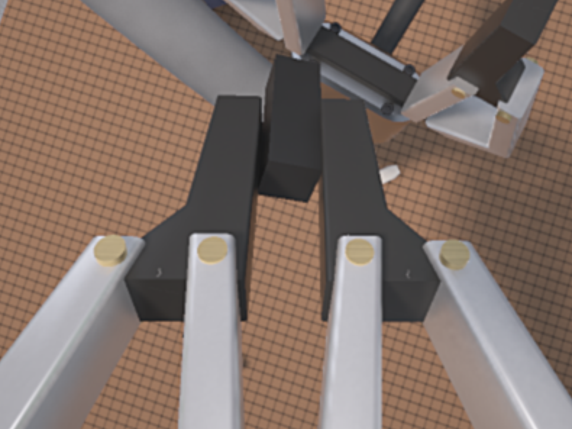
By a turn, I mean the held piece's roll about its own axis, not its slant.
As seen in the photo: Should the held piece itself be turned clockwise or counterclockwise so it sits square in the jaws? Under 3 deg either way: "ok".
counterclockwise

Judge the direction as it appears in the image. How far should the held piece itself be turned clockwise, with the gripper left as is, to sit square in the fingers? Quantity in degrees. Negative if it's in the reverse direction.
-14

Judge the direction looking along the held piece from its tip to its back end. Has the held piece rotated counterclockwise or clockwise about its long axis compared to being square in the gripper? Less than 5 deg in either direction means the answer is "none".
counterclockwise

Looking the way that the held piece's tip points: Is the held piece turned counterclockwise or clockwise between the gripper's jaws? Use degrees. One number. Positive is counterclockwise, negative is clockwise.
-14
